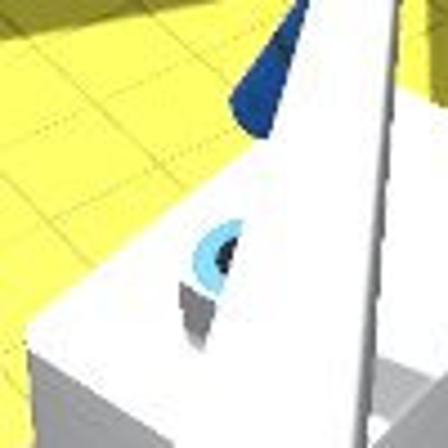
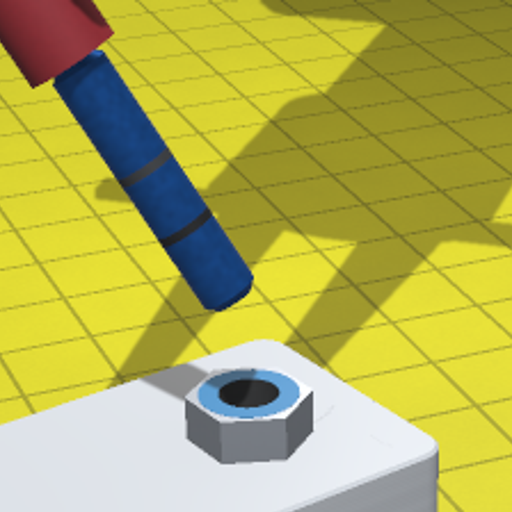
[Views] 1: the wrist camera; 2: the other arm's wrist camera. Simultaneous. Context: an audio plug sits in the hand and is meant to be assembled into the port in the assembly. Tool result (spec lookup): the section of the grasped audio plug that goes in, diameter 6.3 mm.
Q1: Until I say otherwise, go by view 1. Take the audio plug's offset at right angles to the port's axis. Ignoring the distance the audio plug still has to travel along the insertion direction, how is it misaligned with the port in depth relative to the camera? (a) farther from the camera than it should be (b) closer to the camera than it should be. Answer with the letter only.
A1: a

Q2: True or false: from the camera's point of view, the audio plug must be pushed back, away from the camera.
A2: False

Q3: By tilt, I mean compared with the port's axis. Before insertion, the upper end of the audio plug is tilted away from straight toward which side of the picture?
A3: Right

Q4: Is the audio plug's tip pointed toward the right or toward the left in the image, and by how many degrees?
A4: Toward the left, 33°
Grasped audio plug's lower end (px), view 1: (253, 121)
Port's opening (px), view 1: (253, 257)
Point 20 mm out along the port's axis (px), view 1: (245, 77)
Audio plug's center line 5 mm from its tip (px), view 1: (281, 82)
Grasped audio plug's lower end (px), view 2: (234, 299)
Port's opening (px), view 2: (248, 393)
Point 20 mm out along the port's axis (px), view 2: (242, 228)
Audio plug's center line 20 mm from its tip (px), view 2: (128, 142)
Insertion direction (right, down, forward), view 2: [0.02, 0.84, 0.54]
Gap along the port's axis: 12.9 mm
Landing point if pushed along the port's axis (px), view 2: (238, 405)
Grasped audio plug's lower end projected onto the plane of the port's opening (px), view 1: (258, 235)

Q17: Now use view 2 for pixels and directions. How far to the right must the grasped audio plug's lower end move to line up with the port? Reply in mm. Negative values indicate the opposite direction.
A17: 1.2

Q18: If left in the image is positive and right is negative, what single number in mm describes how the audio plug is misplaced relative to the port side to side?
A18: +1.2 mm
